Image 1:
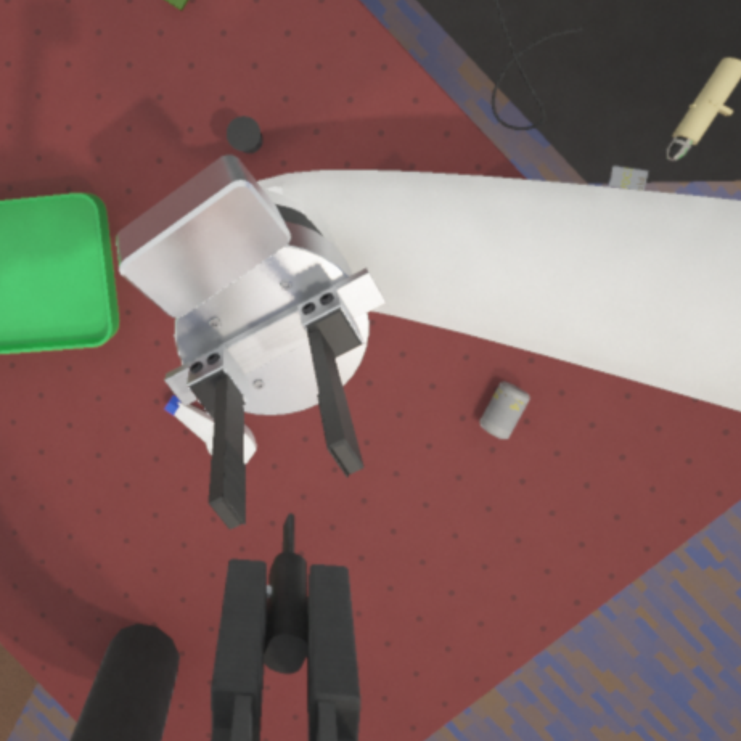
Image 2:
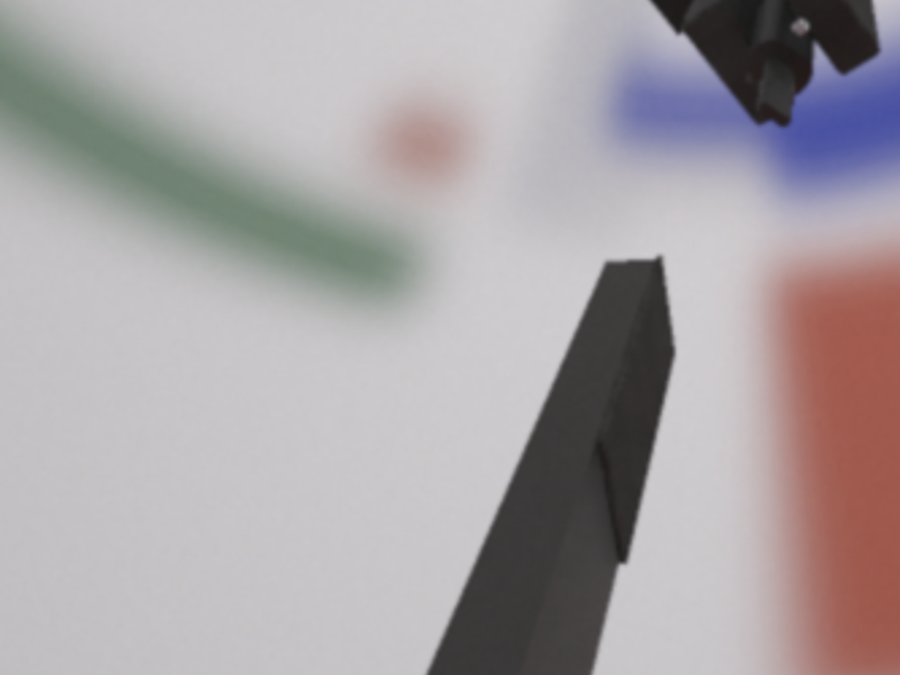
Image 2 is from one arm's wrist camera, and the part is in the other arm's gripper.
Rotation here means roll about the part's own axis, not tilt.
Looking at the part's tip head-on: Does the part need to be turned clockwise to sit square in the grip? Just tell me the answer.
Yes
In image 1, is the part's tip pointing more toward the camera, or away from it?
Away
